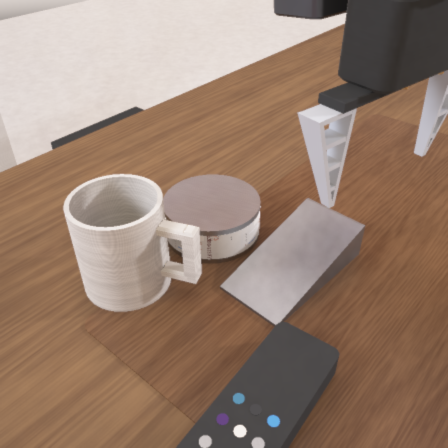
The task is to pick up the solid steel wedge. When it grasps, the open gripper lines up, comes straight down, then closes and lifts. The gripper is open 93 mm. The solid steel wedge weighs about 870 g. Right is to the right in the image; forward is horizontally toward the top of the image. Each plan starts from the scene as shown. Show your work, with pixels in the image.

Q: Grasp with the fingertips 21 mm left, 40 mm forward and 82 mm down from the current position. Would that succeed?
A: Open fingertips: (280, 258) and (356, 213)
Their height above the table: 20 mm
Way in: clear.
The fingers overlap it by 11 mm from their tips.
They meet a corner or a slope.
That's too steep for friction to hold.
Answer: No.

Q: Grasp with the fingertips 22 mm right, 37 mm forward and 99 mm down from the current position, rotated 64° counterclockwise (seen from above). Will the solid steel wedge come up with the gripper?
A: Open fingertips: (346, 220) and (397, 291)
Their height above the table: 4 mm
Way in: clear.
Between the pads: nothing. They close 4 mm to the side of it.
Answer: No.

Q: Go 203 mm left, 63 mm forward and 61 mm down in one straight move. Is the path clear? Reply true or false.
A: Path of the gripper's tip: (377, 177) to (103, 199)
Height above the table: 103 mm to 42 mm
After 112 mm, a finger hits the mug at (158, 206).
Answer: false
